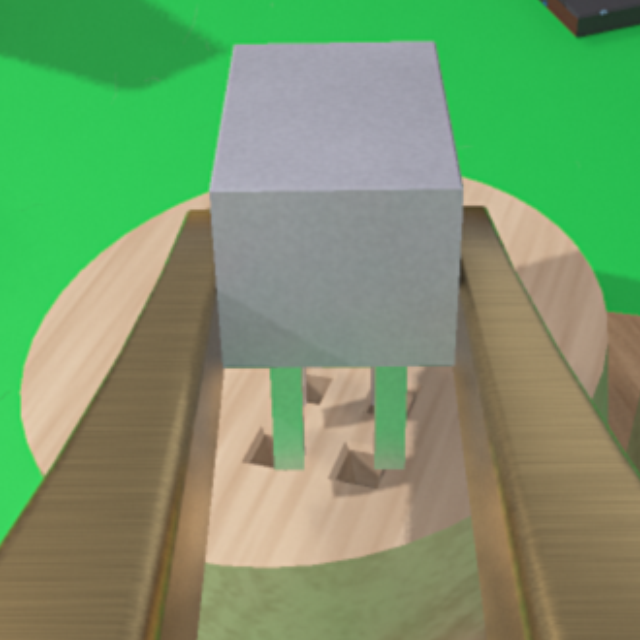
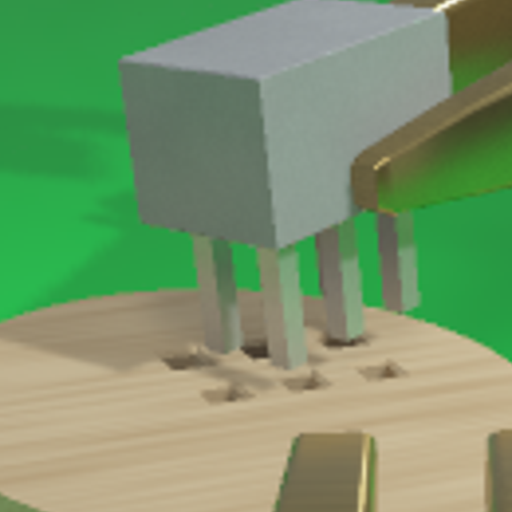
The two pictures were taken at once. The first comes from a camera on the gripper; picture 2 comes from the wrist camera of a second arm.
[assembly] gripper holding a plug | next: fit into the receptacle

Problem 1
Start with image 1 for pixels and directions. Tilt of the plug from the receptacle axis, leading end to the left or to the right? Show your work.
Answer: Leading end at (338, 397)
30 mm back along its center line: (336, 195)
If it were straight, that would be at (302, 210)
The difference has a component of 36.1 px to the right
At about 8.68 px/mm, that's 36.1 / 8.68 = 4.2 mm
Its back end leans asin(4.2 / 30) = 8° that way, so its leading end points to the left
=> Left
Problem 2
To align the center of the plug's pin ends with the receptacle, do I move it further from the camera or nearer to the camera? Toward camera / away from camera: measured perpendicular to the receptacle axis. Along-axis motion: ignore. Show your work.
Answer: Image 1: leading end at (338, 397), receptacle at (348, 391)
Image 2: leading end at (314, 327), receptacle at (282, 364)
Let g be the gap along the axis, d the offset away from image 1's camera, and s the offset to the right in image 1
s ≈ -1.4 mm
In image 1 it looks -0.5 mm out along the axis: 0.72 g + 0.69 d = -0.5
In image 2 it looks 5.4 mm out along the axis: 0.92 g - 0.32 d + 0.22 s = 5.4
Solving: g = 4.4 mm, d = -5.3 mm
=> Further
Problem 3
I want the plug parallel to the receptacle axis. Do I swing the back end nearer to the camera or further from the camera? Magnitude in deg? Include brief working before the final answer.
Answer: If it were straight, the plug would be seen about 46° from end-on
It's seen about 51° from end-on
Its back end leans 51 - 46 = 5° further from the camera, so its leading end points nearer to the camera
=> Nearer, 5 degrees
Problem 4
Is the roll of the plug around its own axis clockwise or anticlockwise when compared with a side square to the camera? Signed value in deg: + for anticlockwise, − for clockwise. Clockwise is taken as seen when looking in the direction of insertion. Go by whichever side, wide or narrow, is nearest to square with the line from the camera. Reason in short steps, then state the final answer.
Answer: Across its leading end, its midline runs from (278, 397) to (398, 396)
Square to the camera, that would run from (278, 397) to (398, 396)
So it's rolled about 0°
=> 0
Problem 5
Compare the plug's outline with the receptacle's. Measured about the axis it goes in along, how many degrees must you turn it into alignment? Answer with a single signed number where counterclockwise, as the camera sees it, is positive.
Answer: -21 degrees
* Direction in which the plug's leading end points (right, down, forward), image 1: [0.02, 0.84, 0.54]
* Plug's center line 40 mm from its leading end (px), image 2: (285, 43)
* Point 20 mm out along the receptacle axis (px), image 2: (290, 227)
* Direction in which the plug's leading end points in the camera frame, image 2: [0.08, 0.89, 0.44]
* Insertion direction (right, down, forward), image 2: [-0.08, 0.89, 0.45]
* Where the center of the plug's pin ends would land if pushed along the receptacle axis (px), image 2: (312, 356)
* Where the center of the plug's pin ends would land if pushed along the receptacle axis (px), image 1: (343, 420)
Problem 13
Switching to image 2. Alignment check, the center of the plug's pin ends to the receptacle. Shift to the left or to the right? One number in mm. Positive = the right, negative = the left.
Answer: -4.1
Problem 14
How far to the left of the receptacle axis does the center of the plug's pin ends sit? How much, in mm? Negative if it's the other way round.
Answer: -4.1
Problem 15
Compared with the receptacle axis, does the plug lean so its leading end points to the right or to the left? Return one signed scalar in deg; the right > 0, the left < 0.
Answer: +9
